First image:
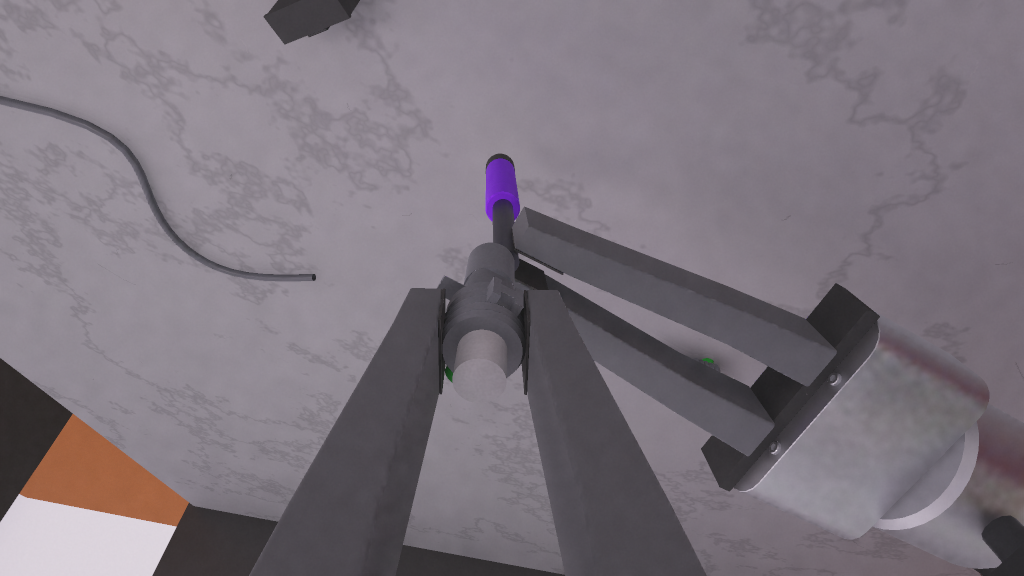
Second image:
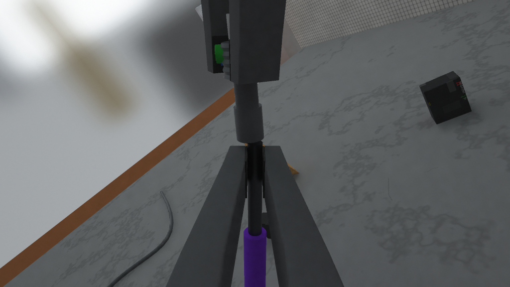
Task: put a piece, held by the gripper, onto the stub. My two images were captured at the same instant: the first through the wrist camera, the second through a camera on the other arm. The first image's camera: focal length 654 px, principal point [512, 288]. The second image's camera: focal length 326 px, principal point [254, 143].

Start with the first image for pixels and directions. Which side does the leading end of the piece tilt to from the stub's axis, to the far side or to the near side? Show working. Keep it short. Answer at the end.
Leading end at [491, 263]
50 mm back along its center line: [482, 347]
If it were straight, that would be at [491, 337]
The difference has a component of 10.7 px to the far side
At about 3.48 px/mm, that's 10.7 / 3.48 = 3.1 mm
Its rear end leans asin(3.1 / 50) = 4° that way, so its leading end points to the near side
Final answer: near side

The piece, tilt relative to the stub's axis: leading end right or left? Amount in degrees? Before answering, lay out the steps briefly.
Leading end at [491, 263]
50 mm back along its center line: [482, 347]
If it were straight, that would be at [491, 337]
The difference has a component of 9.6 px left
At about 3.95 px/mm, that's 9.6 / 3.95 = 2.4 mm
Its rear end leans asin(2.4 / 50) = 3° that way, so its leading end points right
Final answer: right, 3 deg

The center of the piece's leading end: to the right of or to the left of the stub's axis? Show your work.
Leading end at [491, 263], stub at [506, 262]
Gap along the axis ≈ 0.7 mm
Pushed straight on, it lands at [491, 262]
Its miss has a component of 15.2 px left
Scale that way ≈ 3.09 px/mm
Offset = 15.2 / 3.09 = 4.9 mm
Final answer: left

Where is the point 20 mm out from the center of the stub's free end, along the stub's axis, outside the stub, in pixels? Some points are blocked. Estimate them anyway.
[508, 287]

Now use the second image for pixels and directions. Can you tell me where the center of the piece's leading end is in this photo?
[250, 138]

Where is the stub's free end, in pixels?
[254, 142]

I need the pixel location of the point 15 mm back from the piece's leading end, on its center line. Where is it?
[248, 112]

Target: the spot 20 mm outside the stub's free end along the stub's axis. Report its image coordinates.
[254, 106]

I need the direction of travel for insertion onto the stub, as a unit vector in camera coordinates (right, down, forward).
[0.00, 0.92, 0.38]

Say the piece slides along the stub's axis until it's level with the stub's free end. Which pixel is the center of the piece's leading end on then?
[250, 139]

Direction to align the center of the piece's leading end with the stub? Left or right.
right

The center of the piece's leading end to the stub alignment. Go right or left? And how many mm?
right, 2.5 mm
